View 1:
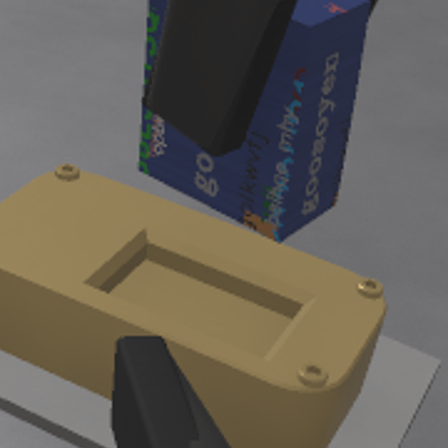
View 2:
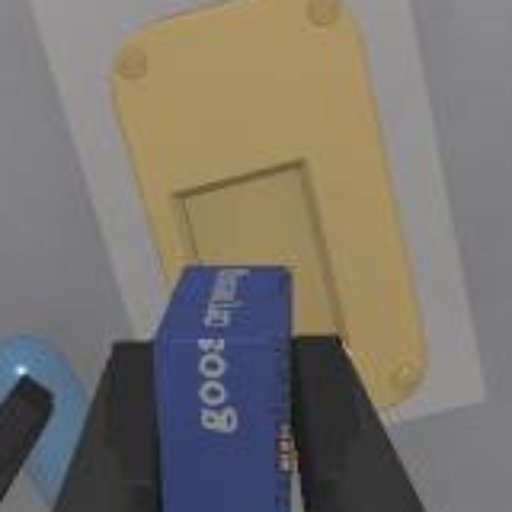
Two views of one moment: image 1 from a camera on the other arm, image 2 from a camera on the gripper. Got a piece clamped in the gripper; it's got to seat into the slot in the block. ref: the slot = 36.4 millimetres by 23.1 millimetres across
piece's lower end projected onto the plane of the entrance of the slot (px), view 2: (237, 306)
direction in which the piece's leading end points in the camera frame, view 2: [0.09, -0.34, 0.94]
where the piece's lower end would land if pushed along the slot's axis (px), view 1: (212, 312)
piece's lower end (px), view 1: (236, 187)
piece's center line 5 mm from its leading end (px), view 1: (239, 163)
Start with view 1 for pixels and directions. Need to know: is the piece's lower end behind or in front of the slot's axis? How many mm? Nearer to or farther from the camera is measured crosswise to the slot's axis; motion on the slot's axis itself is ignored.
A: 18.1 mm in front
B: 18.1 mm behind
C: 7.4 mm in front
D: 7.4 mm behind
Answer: C
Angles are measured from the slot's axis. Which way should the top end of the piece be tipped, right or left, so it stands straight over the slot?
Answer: It should be tipped right.
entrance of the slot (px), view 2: (262, 275)
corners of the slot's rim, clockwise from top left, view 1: (96, 282), (149, 234), (306, 296), (264, 352)
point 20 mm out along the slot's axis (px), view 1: (219, 202)
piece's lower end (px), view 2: (240, 354)
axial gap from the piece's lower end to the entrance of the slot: 27.7 mm
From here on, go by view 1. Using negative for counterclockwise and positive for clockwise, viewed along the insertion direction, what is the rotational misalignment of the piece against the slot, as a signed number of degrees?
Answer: +13°
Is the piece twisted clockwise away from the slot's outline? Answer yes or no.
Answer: Yes
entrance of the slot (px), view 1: (203, 289)
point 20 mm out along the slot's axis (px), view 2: (266, 306)
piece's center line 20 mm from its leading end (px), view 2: (232, 396)
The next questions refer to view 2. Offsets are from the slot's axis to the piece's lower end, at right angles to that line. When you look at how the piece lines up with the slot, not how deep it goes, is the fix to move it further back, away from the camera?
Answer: No
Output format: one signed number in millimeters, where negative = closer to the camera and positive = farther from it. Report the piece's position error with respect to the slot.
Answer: 5.8
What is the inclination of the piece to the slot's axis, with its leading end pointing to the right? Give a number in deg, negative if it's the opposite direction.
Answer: 4
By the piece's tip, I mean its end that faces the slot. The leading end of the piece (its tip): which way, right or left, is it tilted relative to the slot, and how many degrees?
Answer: Right, 4°
